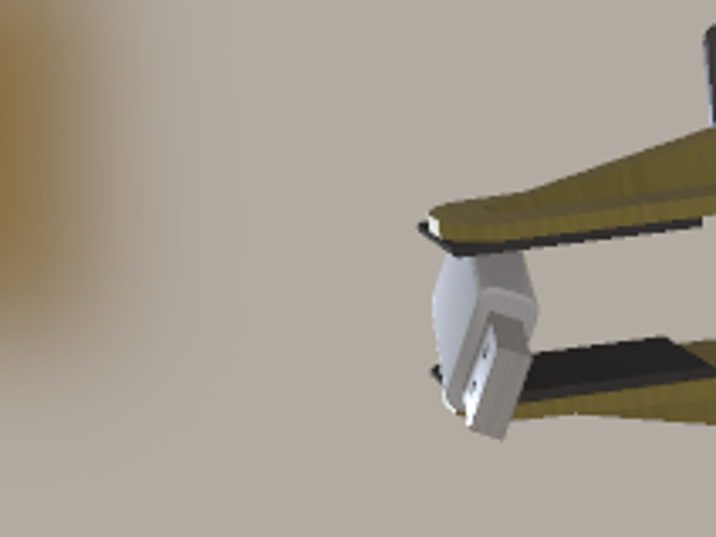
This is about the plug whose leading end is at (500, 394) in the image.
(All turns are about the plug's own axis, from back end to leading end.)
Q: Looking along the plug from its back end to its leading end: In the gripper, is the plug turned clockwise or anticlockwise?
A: Anticlockwise
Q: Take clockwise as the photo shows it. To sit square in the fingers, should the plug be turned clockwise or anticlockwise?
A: Anticlockwise
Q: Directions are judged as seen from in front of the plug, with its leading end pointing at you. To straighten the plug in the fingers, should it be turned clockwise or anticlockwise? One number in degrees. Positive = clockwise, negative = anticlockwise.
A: -22
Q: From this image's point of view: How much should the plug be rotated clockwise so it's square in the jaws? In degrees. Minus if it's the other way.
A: -22
